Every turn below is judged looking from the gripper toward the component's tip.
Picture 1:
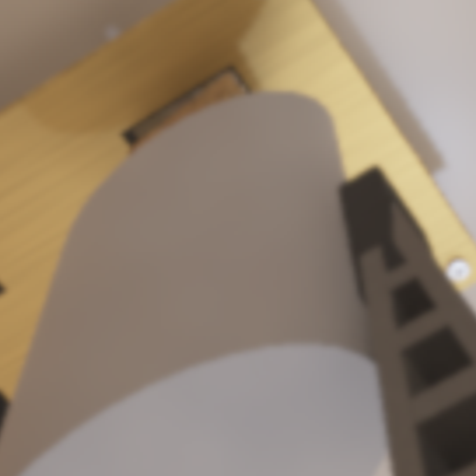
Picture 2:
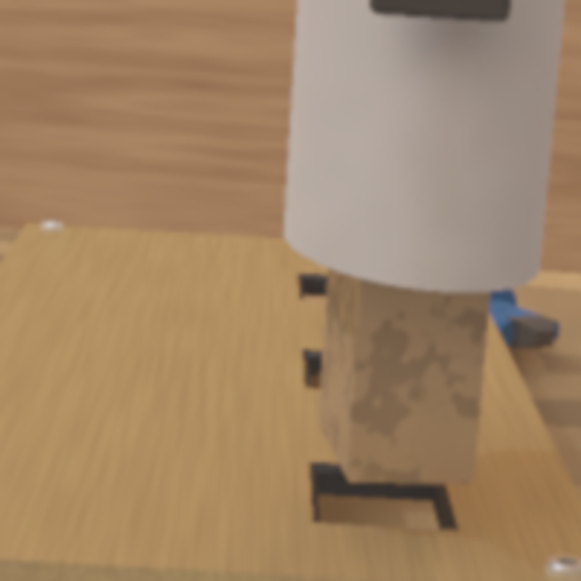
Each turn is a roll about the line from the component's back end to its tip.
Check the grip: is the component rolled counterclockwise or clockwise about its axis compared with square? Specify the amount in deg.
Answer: 6 deg counterclockwise
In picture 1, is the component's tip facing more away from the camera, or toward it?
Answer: away
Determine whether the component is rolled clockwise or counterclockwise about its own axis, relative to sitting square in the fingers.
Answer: counterclockwise
